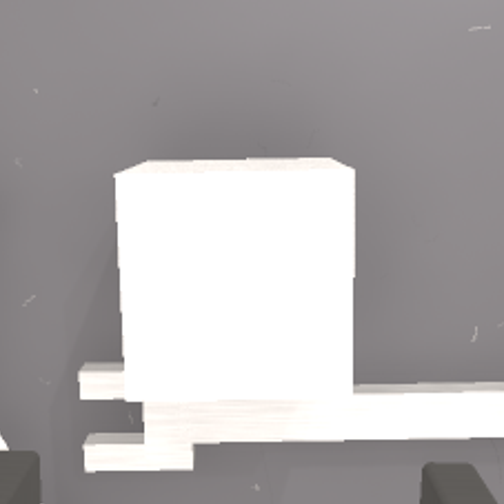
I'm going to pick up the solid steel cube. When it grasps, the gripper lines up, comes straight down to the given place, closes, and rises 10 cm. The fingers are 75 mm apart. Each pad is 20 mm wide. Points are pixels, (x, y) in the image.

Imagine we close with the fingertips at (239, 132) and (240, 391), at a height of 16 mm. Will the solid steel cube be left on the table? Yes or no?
No
